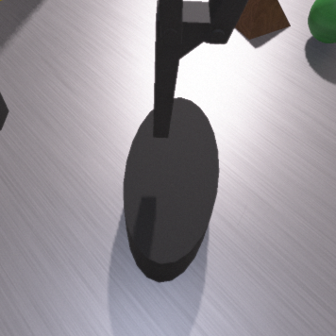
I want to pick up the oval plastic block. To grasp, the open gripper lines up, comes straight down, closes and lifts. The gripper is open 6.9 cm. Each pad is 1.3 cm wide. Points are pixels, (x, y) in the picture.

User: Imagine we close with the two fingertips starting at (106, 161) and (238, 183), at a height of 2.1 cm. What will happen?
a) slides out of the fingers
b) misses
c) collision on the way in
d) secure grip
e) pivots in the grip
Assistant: d
